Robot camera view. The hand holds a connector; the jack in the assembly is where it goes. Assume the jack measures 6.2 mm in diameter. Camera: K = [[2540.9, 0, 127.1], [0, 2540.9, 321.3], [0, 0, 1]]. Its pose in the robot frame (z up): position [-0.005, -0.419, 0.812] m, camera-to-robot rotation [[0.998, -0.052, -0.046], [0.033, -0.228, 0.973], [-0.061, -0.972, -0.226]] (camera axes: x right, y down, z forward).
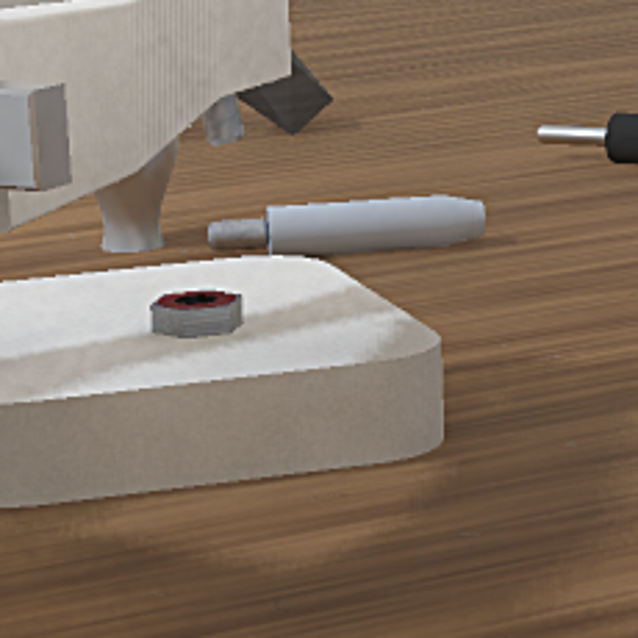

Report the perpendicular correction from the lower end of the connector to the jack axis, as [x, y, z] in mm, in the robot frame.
[-5.5, -6.6, 0.0]
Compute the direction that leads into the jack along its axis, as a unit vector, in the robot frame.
[0.00, 0.00, -1.00]
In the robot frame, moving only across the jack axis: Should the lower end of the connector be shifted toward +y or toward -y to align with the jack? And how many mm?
6.6 mm -y
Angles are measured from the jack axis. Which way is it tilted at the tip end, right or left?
right
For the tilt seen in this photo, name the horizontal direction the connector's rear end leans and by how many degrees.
Left, 9.5°
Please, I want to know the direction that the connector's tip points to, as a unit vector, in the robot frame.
[0.17, -0.12, -0.98]
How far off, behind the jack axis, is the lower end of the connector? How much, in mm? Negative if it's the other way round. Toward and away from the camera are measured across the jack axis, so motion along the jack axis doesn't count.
6.5
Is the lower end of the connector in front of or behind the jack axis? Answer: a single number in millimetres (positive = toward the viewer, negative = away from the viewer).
-6.5
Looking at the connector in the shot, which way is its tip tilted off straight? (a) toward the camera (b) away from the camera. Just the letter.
a
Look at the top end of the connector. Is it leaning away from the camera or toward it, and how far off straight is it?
Away from the camera, 7.3 degrees
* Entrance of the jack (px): (196, 299)
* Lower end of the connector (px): (227, 143)
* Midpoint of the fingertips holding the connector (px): (225, 13)
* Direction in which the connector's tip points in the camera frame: [0.22, 0.97, 0.09]
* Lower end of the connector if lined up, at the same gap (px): (187, 153)
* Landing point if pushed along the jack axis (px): (235, 287)
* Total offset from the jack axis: 8.6 mm
